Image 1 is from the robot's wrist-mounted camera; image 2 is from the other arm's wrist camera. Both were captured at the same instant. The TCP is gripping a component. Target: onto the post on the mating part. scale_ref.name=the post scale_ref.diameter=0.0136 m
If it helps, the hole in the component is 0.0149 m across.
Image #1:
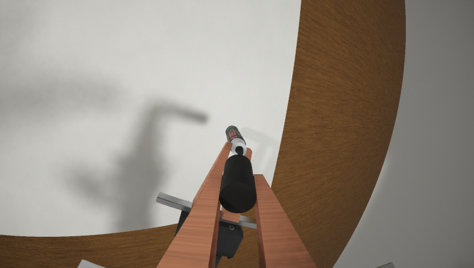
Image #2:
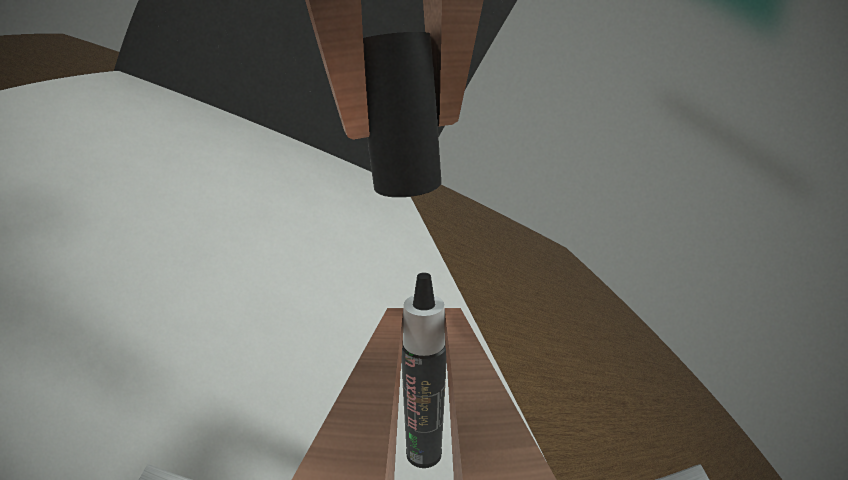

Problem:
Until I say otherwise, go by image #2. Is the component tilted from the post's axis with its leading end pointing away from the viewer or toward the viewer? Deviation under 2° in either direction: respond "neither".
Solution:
away
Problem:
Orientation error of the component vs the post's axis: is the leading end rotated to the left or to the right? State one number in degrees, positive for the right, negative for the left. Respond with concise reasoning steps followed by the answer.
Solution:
Leading end at [407, 185]
30 mm back along its center line: [395, 66]
If it were straight, that would be at [406, 65]
The difference has a component of 10.5 px to the left
At about 4.26 px/mm, that's 10.5 / 4.26 = 2.5 mm
Its tail end leans asin(2.5 / 30) = 5° that way, so its leading end points to the right
So: 5
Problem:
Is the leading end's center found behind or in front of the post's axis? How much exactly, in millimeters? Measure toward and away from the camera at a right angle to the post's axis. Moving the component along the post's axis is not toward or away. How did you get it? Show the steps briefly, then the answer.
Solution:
Image #2: leading end at [407, 185], post at [424, 275]
Image #1: leading end at [238, 166], post at [240, 153]
Let g be the gap along the axis, d the offset away from image #2's camera, and s the offset to the right in image #2
s ≈ -4.1 mm
In image #2 it looks 22.6 mm out along the axis: 0.88 g + 0.48 d + 0.01 s = 22.6
In image #1 it looks 7.4 mm out along the axis: 0.31 g - 0.74 d + 0.6 s = 7.4
Solving: g = 26.9 mm, d = -2.1 mm
So: 2.1 mm in front
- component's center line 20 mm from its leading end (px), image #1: [238, 181]
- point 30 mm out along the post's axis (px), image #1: [246, 167]
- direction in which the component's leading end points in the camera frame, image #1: [0.01, -0.24, 0.97]
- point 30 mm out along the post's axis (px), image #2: [424, 172]
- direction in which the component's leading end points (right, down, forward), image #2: [0.08, 0.88, 0.46]
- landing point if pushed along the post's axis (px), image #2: [409, 279]
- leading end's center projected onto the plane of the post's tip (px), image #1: [234, 154]
